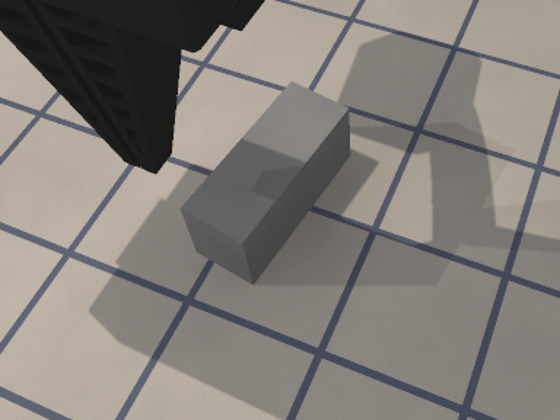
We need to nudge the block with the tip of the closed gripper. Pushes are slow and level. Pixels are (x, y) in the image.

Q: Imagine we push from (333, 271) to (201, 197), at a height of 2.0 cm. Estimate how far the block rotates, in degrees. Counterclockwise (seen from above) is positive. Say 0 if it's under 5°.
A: -46
